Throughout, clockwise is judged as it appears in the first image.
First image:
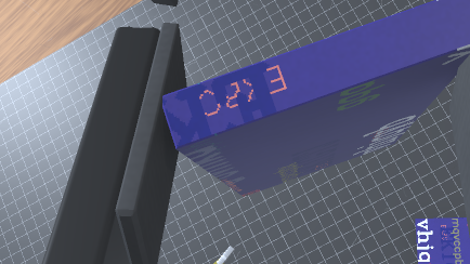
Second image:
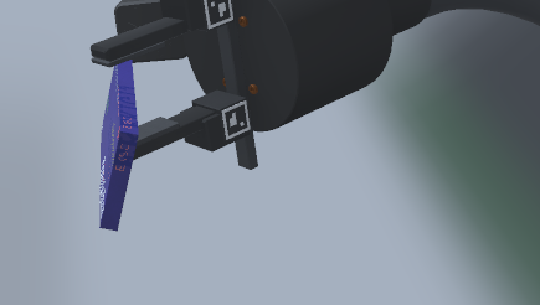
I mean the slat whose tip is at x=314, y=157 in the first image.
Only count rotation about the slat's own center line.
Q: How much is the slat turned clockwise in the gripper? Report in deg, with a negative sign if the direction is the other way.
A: -21.5
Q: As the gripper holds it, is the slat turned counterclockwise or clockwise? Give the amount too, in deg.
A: 21.5 degrees counterclockwise
